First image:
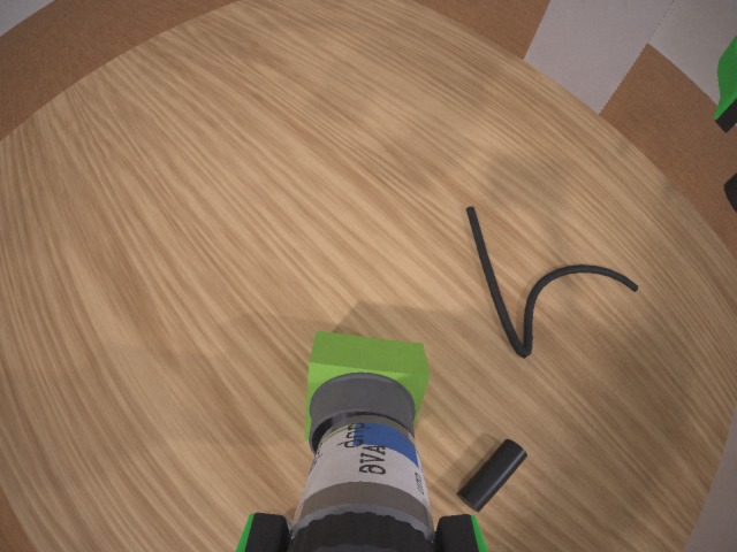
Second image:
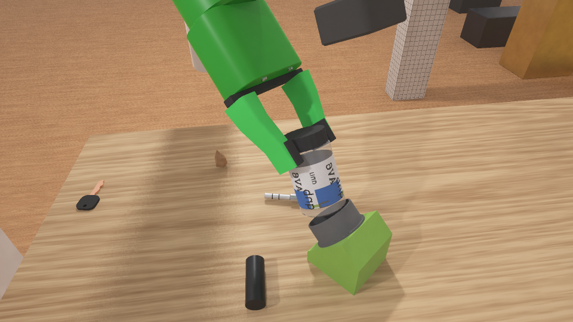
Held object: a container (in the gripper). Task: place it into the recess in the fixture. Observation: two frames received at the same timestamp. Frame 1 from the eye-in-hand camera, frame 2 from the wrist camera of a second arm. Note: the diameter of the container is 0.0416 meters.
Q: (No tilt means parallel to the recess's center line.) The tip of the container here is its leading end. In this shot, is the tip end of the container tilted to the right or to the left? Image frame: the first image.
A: It's tilted to the right.
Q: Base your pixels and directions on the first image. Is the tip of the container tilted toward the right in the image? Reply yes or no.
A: yes
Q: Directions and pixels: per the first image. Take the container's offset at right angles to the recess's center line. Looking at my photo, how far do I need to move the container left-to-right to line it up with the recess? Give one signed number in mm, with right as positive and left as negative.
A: -3 mm
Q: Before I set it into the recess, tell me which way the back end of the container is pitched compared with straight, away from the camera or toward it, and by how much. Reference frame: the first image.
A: Toward the camera by 22.0°
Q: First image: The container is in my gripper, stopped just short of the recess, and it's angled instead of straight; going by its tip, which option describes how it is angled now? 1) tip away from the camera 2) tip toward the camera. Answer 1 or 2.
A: 1
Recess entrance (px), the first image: (361, 445)
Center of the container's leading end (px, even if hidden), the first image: (368, 457)
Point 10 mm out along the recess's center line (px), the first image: (361, 463)
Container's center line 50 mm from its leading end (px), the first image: (362, 539)
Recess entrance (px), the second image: (328, 212)
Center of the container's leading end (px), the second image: (323, 207)
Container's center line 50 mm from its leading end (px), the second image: (308, 155)
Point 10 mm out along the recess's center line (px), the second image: (322, 203)
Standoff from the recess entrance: 7 mm
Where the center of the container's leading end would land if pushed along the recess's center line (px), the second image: (327, 213)
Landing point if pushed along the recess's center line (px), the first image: (368, 444)
